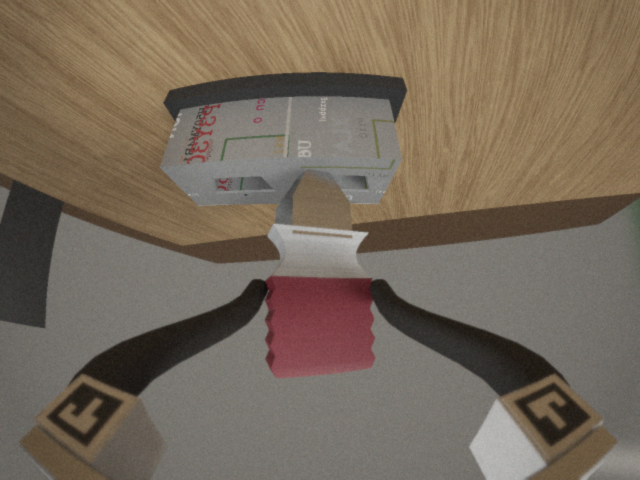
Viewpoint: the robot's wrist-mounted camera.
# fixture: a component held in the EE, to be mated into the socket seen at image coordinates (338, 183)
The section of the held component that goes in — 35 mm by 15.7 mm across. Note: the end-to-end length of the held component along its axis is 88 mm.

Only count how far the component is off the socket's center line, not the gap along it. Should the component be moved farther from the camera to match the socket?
Yes

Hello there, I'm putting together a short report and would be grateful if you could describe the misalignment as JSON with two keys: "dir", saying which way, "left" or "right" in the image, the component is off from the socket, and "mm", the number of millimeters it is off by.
{"dir": "left", "mm": 11.5}

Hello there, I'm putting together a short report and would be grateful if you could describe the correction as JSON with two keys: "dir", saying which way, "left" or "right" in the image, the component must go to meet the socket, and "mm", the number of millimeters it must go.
{"dir": "right", "mm": 11.5}

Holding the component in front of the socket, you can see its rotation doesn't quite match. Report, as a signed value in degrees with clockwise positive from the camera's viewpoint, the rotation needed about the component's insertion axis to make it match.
-19.0 degrees
